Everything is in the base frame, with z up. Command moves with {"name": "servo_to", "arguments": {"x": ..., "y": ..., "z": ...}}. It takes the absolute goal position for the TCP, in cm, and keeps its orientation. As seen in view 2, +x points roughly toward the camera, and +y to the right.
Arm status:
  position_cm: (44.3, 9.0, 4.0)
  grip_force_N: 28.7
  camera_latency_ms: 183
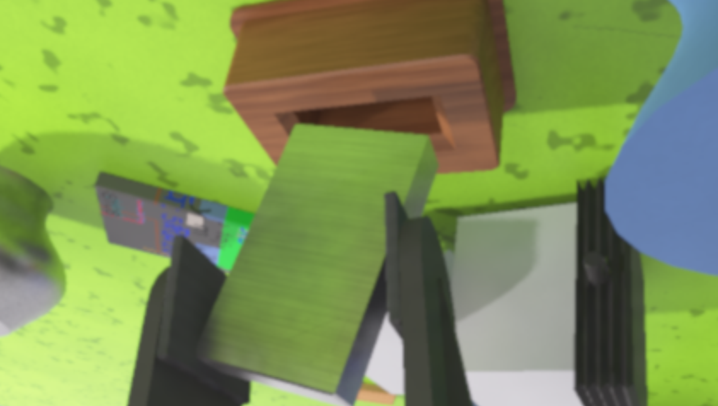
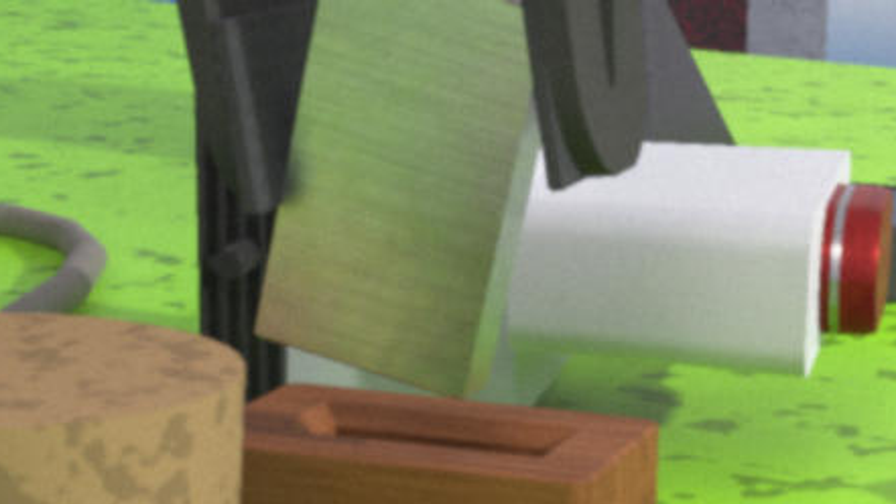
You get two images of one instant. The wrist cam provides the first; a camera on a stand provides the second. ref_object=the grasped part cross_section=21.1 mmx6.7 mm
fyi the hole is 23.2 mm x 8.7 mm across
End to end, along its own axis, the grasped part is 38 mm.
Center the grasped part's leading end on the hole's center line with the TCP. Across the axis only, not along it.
{"name": "servo_to", "arguments": {"x": 43.8, "y": 9.5, "z": 4.0}}
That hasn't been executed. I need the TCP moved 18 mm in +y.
{"name": "servo_to", "arguments": {"x": 44.3, "y": 10.8, "z": 4.0}}
